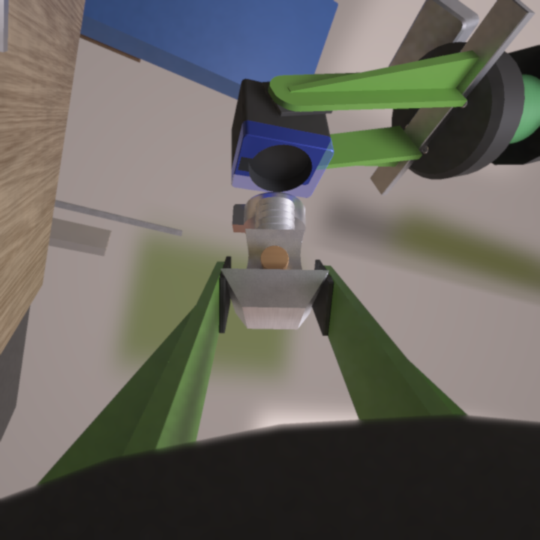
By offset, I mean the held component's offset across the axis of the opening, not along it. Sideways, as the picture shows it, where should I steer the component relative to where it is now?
Further right
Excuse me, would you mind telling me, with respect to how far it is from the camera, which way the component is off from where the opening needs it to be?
Too far from the camera
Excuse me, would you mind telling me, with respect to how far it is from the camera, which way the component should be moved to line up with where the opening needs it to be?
Nearer the camera
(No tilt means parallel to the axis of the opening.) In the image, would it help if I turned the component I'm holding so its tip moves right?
No
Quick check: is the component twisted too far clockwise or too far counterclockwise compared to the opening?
counterclockwise
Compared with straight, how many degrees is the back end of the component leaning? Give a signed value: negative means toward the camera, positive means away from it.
+7°
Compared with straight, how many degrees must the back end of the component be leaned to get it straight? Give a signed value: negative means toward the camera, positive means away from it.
-7°
